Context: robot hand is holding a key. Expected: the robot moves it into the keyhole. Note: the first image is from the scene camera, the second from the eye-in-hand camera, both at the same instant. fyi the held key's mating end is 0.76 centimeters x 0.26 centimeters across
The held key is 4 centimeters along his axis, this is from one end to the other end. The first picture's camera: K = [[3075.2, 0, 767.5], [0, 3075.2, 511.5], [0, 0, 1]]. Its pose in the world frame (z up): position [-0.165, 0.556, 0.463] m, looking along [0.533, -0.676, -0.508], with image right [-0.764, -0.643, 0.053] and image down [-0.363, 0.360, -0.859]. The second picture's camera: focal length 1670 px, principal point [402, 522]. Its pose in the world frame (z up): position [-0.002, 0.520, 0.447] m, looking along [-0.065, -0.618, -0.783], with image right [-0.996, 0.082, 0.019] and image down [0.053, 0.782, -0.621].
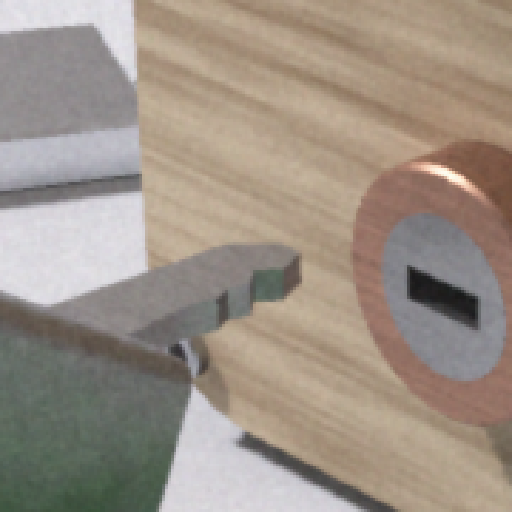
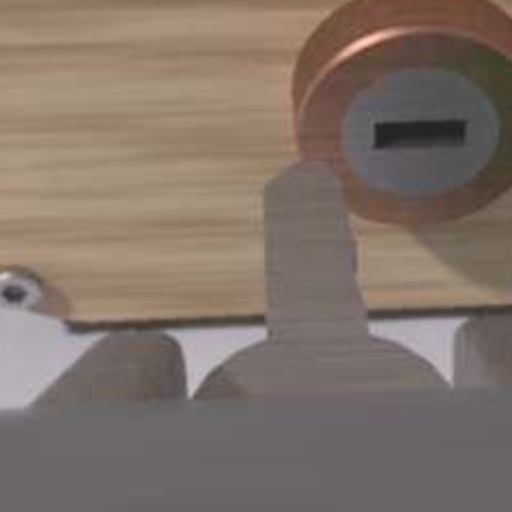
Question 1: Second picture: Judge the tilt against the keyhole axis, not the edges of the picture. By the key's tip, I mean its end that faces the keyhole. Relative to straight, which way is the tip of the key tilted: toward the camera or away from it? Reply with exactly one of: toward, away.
away
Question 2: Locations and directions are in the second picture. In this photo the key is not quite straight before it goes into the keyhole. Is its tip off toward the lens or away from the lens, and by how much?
Away from the lens, 2°
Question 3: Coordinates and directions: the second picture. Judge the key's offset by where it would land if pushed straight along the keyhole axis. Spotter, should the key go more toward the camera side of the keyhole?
No
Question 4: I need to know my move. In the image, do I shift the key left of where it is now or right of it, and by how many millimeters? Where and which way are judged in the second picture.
Right of it, 9.5 mm
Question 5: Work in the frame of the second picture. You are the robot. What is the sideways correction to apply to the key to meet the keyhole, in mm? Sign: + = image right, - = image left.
+9.5 mm
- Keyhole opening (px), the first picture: [443, 297]
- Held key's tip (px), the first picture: [290, 263]
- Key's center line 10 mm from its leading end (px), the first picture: [189, 300]
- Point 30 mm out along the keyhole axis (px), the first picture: [138, 431]
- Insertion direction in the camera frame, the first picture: [0.64, -0.36, 0.67]
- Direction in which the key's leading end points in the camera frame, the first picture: [0.65, -0.33, 0.68]
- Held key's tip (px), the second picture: [310, 174]
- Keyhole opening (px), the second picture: [420, 134]
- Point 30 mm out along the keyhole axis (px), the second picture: [454, 392]
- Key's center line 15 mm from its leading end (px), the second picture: [316, 299]
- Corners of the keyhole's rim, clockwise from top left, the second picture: [373, 122], [467, 118], [465, 146], [373, 149]
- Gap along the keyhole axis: 6.9 mm
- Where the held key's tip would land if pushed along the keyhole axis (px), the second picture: [306, 120]
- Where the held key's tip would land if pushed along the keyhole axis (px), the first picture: [356, 236]
